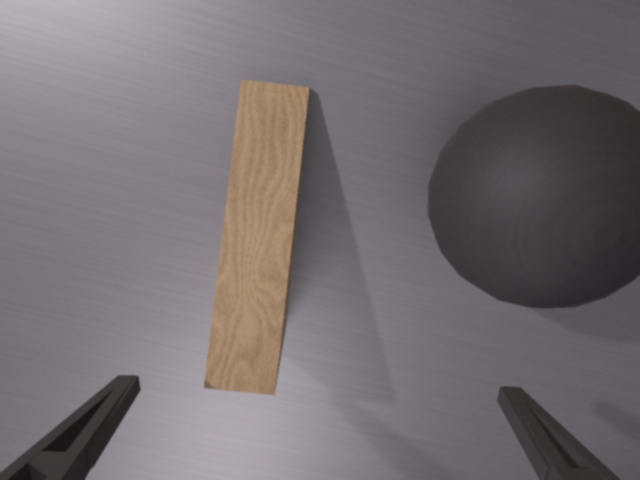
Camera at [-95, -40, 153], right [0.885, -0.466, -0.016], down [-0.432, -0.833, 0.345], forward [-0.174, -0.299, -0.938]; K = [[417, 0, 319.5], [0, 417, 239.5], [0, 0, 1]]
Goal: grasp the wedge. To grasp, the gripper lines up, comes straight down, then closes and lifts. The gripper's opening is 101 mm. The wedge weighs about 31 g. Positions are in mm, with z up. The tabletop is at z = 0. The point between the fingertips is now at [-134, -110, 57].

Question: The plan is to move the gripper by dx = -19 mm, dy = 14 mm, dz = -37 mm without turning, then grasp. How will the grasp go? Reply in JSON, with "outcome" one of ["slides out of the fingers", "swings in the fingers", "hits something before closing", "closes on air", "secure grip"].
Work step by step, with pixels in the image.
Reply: Open fingertips: [118, 305] and [395, 313]
Their height above the table: 20 mm
Way in: clear.
The fingers overlap it by 19 mm from their tips.
Width at the pads: 22 mm
Once gripped, the pads press on it head-on.
Weight: about 31 g
Center of mass: [259, 262], 17 mm horizontally from the middle of where it's gripped
The pads can hold that.
Answer: {"outcome": "secure grip"}

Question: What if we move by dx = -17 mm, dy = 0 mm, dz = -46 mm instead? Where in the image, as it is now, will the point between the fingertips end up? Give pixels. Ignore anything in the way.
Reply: [281, 324]

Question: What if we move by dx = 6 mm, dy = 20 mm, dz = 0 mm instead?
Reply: [301, 324]

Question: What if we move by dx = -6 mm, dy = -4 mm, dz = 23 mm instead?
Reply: [302, 473]

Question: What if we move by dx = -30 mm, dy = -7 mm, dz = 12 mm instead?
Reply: [234, 477]

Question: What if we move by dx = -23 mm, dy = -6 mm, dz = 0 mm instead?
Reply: [260, 431]

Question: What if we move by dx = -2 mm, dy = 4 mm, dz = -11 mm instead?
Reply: [307, 356]

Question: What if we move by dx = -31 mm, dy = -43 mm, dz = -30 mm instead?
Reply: [301, 443]

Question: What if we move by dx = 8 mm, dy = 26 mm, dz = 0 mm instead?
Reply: [297, 304]
